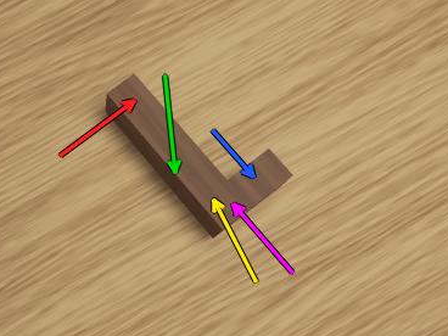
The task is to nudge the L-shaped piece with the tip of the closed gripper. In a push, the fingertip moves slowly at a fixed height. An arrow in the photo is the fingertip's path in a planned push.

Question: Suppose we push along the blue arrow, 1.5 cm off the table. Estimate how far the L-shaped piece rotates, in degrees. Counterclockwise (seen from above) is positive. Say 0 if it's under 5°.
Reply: -11
